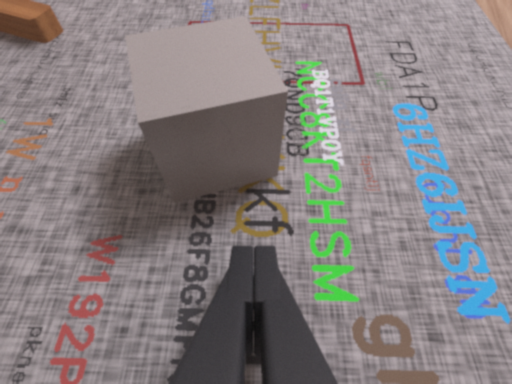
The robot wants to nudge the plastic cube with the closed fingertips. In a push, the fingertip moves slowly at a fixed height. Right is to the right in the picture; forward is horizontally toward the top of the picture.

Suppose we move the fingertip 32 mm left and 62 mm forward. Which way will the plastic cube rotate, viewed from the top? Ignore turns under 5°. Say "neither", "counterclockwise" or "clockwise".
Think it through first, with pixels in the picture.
The push goes from (253, 268) to (190, 147).
In the picture, it goes mostly up.
The center of mass is at (208, 112). Projected to the push's height, it's at (213, 139).
The push's line passes left of the center of mass.
Pushing up, left of the center of mass, turns it clockwise.
Answer: clockwise

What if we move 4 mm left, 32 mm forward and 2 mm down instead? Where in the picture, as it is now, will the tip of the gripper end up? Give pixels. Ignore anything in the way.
(244, 201)

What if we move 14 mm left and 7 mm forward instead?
(219, 250)

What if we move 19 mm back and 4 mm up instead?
(253, 317)

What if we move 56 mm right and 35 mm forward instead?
(377, 193)
